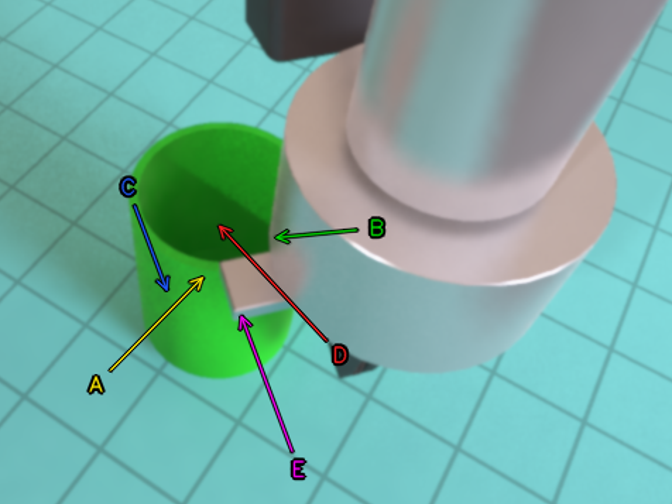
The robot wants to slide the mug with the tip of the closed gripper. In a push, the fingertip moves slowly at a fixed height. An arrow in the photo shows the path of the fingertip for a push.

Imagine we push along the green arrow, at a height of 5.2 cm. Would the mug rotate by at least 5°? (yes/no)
no
